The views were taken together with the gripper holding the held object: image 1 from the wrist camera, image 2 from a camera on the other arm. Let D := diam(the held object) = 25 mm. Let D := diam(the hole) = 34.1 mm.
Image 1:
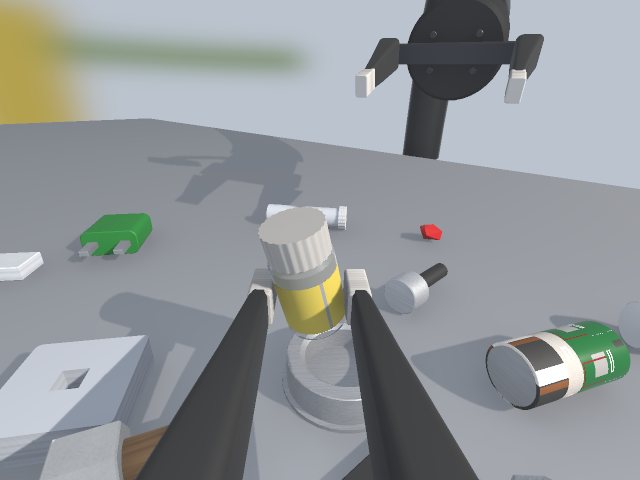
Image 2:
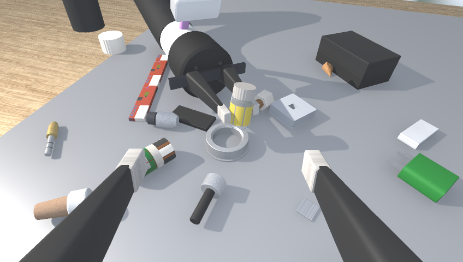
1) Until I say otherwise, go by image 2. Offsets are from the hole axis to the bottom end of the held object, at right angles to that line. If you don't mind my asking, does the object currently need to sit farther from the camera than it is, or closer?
closer

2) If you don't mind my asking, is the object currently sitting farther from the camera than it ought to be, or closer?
farther

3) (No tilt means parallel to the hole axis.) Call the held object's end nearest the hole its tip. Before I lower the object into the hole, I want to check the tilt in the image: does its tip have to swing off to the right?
Yes

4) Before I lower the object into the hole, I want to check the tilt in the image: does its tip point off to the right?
No

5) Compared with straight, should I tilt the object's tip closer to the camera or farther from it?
Farther from the camera.

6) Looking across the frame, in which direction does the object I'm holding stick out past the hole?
To the right.

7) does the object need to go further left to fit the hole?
yes
